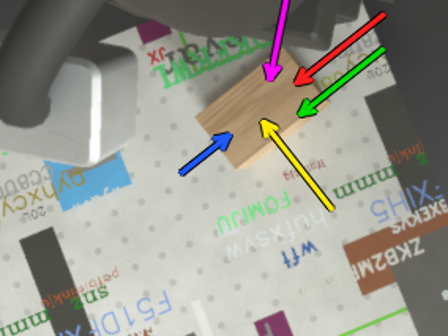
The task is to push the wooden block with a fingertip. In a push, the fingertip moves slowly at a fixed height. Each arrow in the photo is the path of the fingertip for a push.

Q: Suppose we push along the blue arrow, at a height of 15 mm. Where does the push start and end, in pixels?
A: From (181, 172) to (228, 135)

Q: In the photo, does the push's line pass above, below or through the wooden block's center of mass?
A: Through it

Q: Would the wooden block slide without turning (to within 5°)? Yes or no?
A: Yes
